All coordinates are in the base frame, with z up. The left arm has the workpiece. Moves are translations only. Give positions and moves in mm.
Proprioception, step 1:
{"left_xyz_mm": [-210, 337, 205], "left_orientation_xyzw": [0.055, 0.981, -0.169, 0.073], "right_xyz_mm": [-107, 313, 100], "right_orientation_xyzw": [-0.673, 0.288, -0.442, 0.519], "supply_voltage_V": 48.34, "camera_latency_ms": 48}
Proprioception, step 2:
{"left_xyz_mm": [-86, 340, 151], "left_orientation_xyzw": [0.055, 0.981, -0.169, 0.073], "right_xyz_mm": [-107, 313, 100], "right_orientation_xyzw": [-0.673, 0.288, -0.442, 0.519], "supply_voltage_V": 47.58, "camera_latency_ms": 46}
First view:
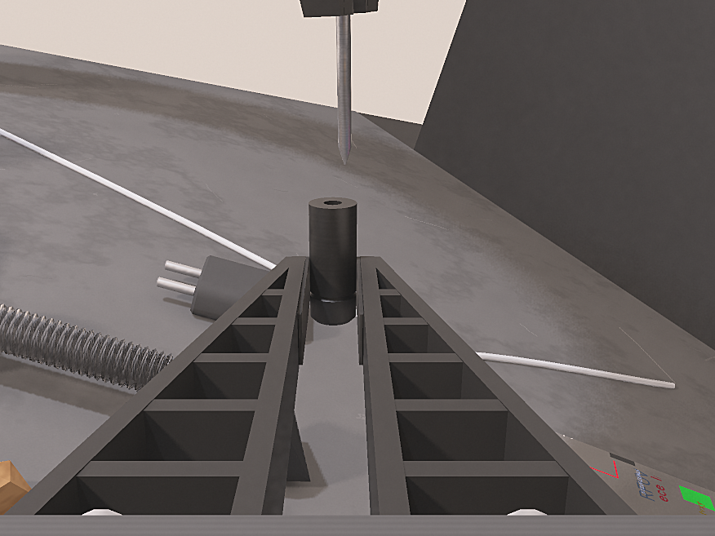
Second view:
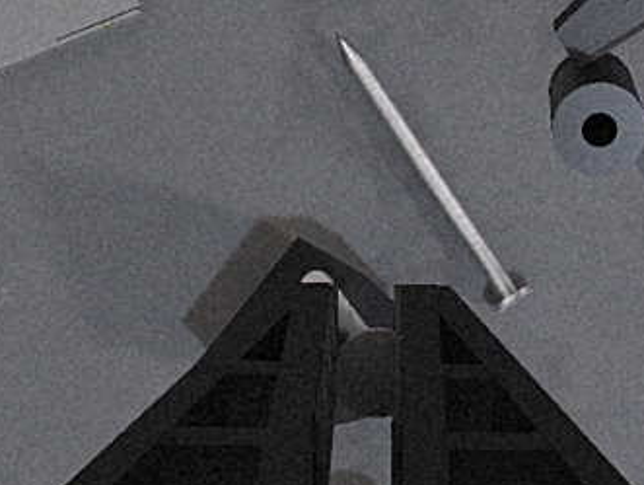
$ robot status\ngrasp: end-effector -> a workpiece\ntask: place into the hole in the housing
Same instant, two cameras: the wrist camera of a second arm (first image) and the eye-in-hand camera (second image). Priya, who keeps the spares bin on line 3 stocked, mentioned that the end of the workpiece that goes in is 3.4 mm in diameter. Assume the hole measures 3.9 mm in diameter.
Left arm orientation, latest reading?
[0.055, 0.981, -0.169, 0.073]
